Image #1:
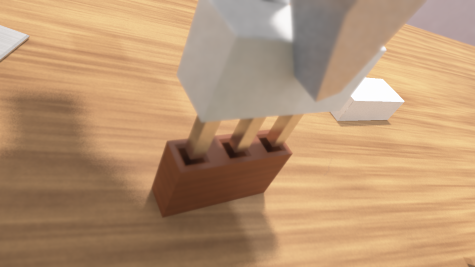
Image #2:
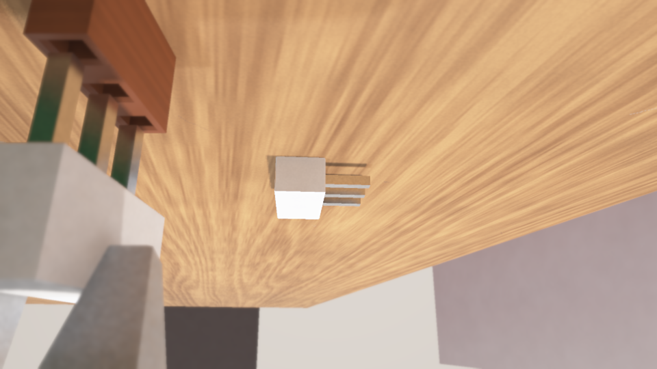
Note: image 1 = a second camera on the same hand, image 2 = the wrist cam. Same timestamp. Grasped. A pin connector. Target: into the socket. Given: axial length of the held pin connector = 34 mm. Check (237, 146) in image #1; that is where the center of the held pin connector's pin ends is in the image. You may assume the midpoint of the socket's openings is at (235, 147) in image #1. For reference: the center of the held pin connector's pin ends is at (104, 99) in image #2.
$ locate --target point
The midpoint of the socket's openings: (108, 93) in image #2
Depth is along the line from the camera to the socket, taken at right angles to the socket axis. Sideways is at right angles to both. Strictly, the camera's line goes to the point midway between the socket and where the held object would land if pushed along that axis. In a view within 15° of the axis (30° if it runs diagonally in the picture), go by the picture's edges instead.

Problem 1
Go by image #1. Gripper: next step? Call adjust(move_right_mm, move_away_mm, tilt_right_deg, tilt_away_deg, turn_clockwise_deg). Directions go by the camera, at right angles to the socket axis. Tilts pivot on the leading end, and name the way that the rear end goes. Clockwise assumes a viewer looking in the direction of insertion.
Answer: adjust(-0.4, 0.4, 0, 0, 0)
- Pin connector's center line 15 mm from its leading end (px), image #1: (262, 101)
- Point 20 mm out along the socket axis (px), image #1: (268, 86)
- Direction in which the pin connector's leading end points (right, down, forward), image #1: [-0.36, 0.68, 0.64]
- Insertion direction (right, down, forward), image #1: [-0.36, 0.68, 0.64]
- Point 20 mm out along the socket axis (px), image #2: (89, 199)
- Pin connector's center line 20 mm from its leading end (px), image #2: (84, 206)
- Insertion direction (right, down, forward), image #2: [0.00, -0.95, 0.32]
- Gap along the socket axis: 1.2 mm
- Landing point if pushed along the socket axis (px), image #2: (105, 93)
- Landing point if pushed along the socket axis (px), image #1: (236, 149)

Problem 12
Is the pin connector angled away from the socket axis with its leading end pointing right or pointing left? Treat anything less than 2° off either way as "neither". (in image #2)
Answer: neither

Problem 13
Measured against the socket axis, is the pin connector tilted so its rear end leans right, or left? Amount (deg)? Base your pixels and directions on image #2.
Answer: 0°
